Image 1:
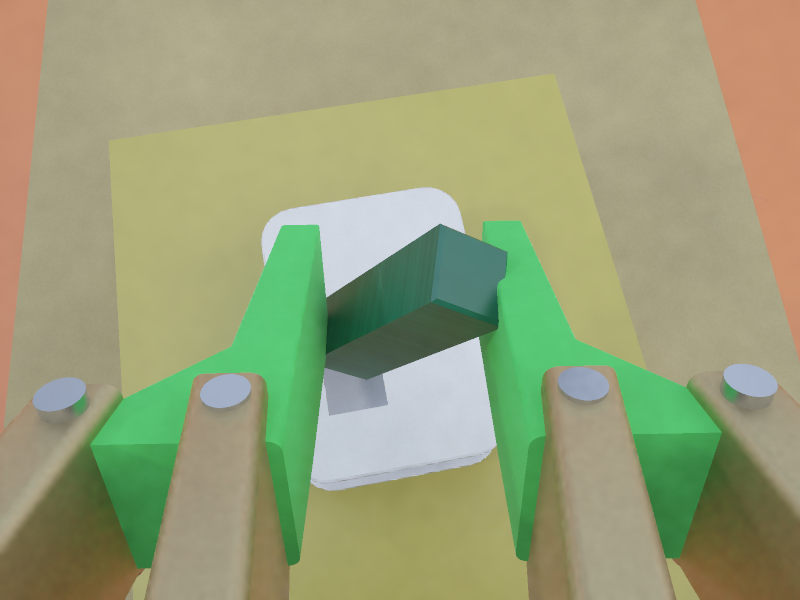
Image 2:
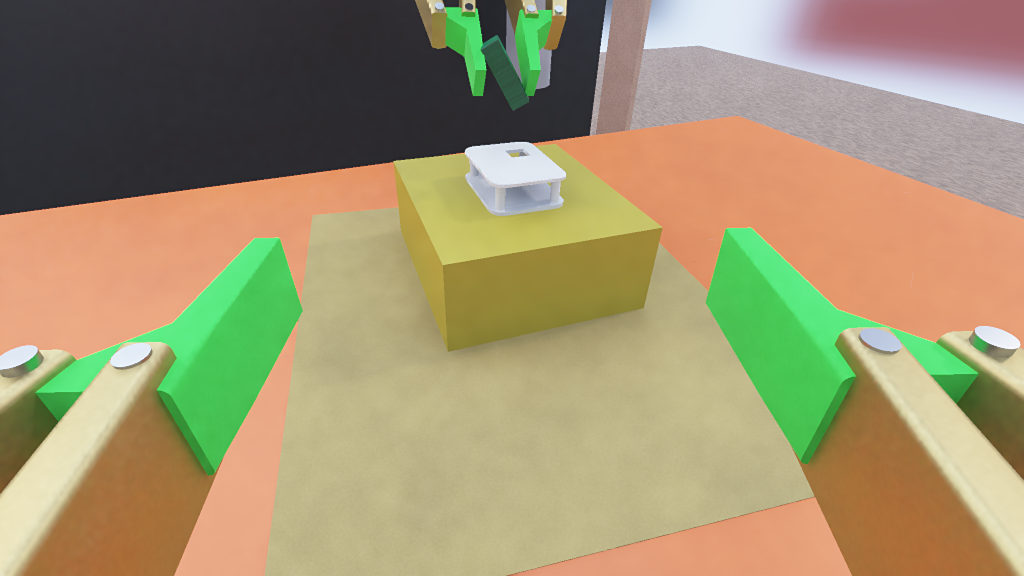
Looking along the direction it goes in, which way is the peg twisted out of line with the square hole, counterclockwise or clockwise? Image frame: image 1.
It's twisted 18.7° clockwise out of line.
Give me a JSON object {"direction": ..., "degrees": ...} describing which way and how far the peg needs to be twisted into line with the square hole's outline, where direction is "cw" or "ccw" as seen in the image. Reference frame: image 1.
{"direction": "ccw", "degrees": 18.7}
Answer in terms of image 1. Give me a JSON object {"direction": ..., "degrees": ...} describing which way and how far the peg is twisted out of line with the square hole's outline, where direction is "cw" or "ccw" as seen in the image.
{"direction": "cw", "degrees": 18.7}
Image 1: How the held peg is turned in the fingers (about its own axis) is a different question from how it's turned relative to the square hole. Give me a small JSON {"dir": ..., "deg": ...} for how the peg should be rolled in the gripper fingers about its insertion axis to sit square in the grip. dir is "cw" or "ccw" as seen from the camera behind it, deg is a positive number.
{"dir": "ccw", "deg": 9.8}
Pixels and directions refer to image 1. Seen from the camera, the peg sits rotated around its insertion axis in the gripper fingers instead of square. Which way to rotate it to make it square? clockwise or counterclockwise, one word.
counterclockwise
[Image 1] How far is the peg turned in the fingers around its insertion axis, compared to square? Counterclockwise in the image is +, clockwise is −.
-9.8°
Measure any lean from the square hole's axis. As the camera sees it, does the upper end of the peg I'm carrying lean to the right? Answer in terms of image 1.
Yes
